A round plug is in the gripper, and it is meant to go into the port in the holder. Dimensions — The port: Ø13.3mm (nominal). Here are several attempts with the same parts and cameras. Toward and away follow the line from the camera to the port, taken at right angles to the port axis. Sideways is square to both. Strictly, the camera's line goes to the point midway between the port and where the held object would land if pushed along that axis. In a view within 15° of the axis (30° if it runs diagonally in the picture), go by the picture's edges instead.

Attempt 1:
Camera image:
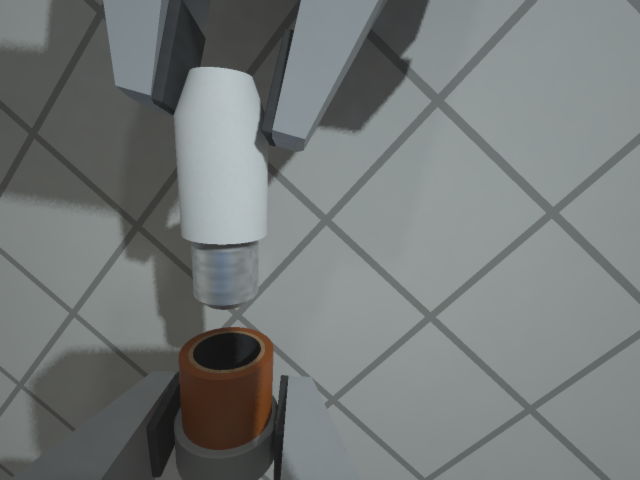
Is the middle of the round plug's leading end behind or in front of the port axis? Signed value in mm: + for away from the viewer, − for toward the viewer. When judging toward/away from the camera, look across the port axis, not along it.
3.2

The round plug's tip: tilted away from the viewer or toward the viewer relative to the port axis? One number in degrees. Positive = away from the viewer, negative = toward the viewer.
2

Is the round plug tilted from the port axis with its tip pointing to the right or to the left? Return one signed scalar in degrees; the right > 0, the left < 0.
1
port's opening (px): [227, 349]
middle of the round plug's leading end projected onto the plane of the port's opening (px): [227, 341]
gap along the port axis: 9.5 mm

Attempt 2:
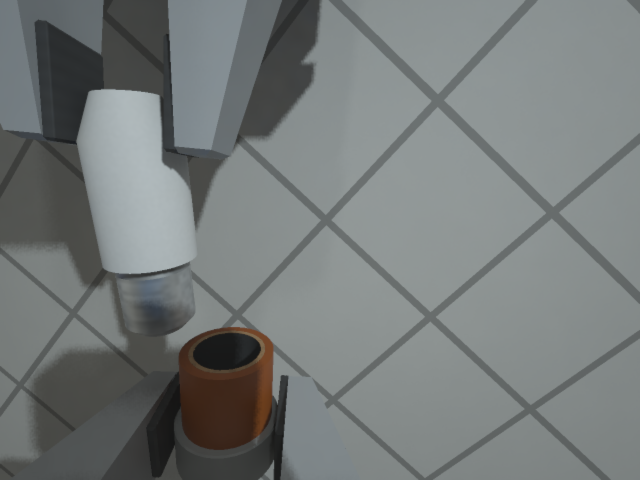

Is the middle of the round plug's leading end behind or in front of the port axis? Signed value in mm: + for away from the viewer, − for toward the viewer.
4.4

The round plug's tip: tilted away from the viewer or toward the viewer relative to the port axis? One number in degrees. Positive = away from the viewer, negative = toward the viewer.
2

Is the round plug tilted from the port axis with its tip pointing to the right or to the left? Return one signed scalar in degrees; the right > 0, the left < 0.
4
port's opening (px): [227, 349]
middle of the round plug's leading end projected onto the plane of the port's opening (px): [164, 346]
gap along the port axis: 5.0 mm

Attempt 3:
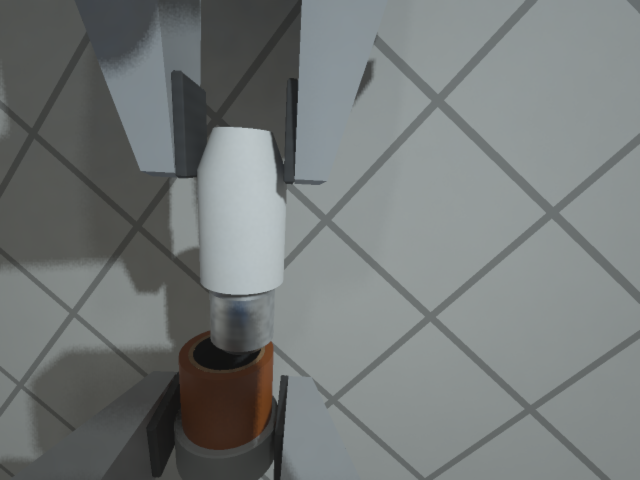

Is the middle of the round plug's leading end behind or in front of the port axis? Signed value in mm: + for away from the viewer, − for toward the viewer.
0.9

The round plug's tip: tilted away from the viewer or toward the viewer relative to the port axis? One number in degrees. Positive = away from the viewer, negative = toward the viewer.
0

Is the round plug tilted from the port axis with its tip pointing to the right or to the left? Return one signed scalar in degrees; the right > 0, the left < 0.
0
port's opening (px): [227, 349]
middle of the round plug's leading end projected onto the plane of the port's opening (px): [242, 346]
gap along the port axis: 0.9 mm

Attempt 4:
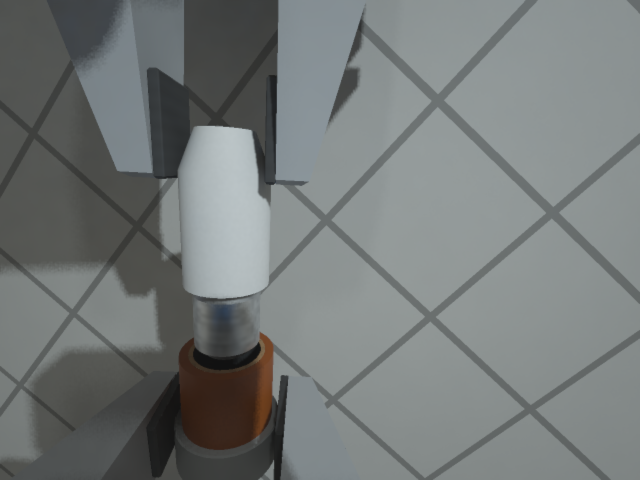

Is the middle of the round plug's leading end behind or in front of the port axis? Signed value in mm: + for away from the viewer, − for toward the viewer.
0.0

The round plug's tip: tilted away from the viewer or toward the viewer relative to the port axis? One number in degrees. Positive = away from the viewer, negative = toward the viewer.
0

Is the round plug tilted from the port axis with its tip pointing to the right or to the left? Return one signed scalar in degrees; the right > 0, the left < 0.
0
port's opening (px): [227, 349]
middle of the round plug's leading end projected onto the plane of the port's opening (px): [227, 349]
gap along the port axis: 0.7 mm

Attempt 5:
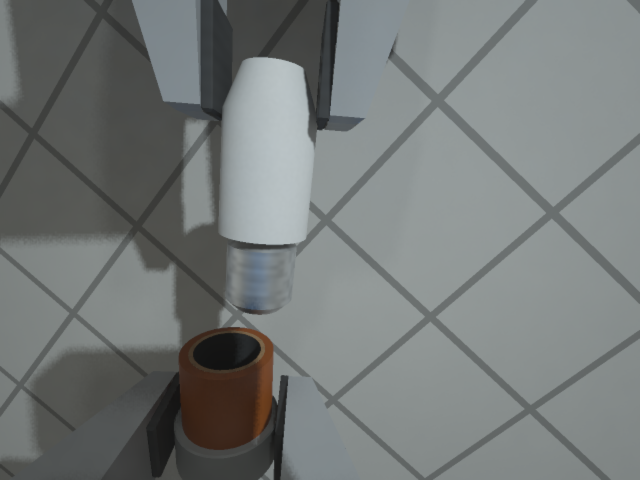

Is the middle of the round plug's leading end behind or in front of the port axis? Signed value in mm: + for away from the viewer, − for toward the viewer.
-1.7

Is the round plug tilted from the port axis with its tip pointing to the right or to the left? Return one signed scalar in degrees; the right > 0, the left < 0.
-3
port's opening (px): [227, 349]
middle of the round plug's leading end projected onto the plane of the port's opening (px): [257, 352]
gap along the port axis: 10.5 mm

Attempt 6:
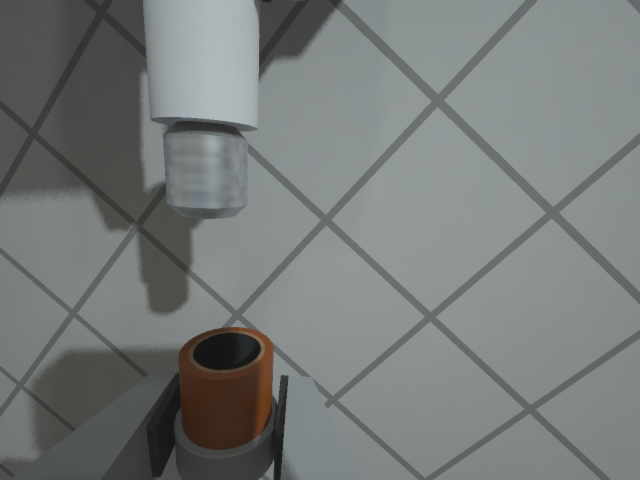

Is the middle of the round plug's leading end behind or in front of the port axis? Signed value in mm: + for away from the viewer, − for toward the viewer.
-3.7

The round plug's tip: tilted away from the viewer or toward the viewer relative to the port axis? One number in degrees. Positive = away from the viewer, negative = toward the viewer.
0

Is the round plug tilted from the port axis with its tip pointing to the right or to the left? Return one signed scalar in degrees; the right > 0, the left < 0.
0
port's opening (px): [227, 349]
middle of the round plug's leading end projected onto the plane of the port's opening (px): [212, 362]
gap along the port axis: 28.1 mm

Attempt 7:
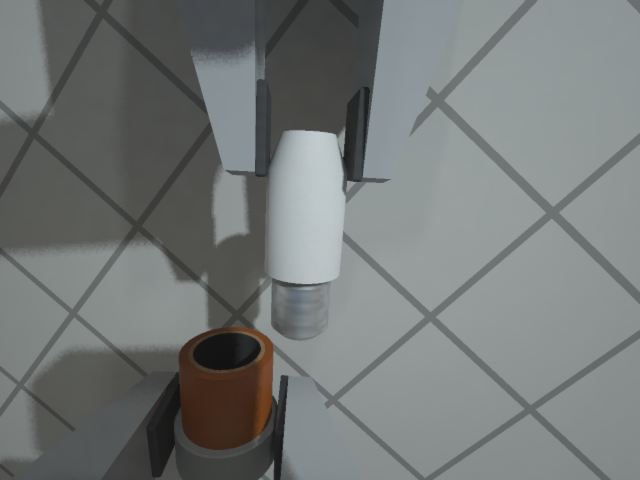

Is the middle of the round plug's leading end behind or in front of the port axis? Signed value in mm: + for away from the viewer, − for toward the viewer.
4.8

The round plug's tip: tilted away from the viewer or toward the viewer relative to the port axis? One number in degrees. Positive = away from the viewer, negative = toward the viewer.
0

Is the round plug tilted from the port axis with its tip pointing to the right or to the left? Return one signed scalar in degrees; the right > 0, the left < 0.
0
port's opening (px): [227, 349]
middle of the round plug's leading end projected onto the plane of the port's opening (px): [298, 336]
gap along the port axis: 1.5 mm

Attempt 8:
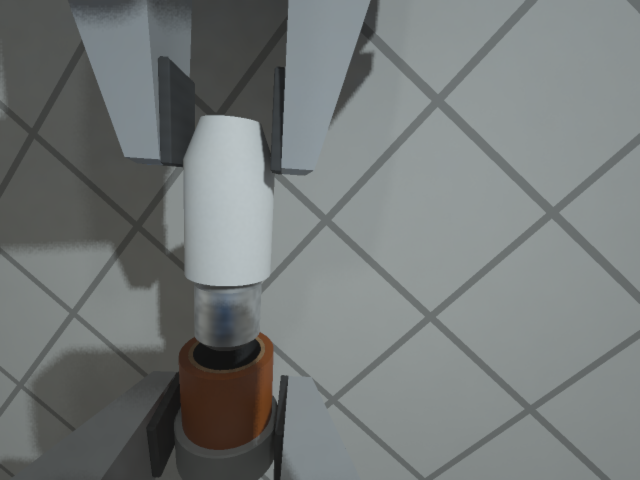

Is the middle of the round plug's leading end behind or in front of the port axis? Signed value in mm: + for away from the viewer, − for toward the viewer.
0.0

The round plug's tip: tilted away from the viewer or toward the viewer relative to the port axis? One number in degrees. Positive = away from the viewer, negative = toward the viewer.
-2

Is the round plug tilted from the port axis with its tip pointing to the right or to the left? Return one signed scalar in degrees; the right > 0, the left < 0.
-1
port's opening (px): [227, 349]
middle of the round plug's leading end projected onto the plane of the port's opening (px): [227, 349]
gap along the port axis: 2.3 mm
